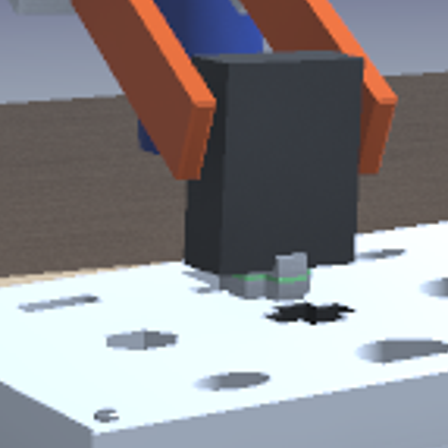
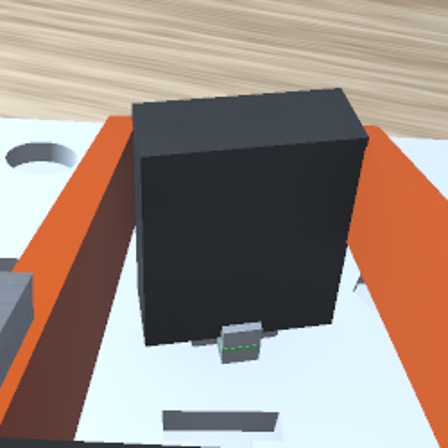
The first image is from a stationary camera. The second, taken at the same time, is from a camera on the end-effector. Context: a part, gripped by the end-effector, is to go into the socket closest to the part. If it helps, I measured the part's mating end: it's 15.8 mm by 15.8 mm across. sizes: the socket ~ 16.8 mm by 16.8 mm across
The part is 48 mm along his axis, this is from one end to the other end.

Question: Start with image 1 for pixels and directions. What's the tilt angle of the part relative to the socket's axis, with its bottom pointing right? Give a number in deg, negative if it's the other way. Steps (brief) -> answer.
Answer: Bottom at (268, 293)
30 mm back along its center line: (275, 145)
If it were straight, that would be at (264, 146)
The difference has a component of 10.5 px right
At about 5.03 px/mm, that's 10.5 / 5.03 = 2.1 mm
Its upper end leans asin(2.1 / 30) = 4° that way, so its bottom points left
Answer: -4
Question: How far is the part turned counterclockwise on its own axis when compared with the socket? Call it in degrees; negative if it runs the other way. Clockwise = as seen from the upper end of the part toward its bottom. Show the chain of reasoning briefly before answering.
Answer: Across its bottom, its midline runs from (237, 297) to (298, 290)
Matched to the socket, that would run from (235, 296) to (301, 291)
So it's rolled about 6° counterclockwise
Answer: 6
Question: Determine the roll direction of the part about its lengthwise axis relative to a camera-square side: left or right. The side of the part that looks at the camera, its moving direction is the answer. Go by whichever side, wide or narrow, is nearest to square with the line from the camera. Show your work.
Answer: Across its bottom, its midline runs from (237, 297) to (298, 290)
Square to the camera, that would run from (231, 292) to (305, 295)
So it's rolled about 36° right
Answer: right
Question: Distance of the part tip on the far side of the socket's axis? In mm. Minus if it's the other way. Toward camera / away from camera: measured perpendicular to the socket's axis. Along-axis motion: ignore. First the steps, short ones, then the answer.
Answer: Image 1: bottom at (268, 293), socket at (308, 313)
Image 2: bottom at (231, 327), socket at (210, 286)
Let g be the gap along the axis, d the offset away from image 1's camera, and s the offset to the right in image 1
s ≈ -7.9 mm
In image 1 it looks 4.0 mm out along the axis: 0.97 g + 0.24 d = 4.0
In image 2 it looks -6.6 mm out along the axis: 0.66 g - 0.71 d + 0.22 s = -6.6
Solving: g = 2.0 mm, d = 8.7 mm
Answer: 8.7
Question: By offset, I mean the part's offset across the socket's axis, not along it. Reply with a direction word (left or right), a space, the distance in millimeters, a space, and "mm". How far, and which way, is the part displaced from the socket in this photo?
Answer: left 7.9 mm
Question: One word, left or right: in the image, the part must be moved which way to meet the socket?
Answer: right
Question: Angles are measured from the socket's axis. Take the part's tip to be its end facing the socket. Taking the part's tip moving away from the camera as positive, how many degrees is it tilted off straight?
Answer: -2°
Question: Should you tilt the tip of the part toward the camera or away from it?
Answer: away
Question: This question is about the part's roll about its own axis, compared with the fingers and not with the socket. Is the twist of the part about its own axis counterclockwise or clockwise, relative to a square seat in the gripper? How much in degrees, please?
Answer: counterclockwise, 11°
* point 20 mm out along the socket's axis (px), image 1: (306, 213)
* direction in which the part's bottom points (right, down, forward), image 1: [-0.05, 0.99, 0.13]
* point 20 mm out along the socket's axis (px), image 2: (223, 212)
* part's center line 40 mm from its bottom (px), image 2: (244, 160)
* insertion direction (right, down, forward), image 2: [-0.10, 0.81, 0.58]
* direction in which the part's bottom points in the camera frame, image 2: [-0.02, 0.81, 0.58]
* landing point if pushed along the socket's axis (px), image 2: (229, 334)
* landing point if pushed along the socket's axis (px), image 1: (268, 304)
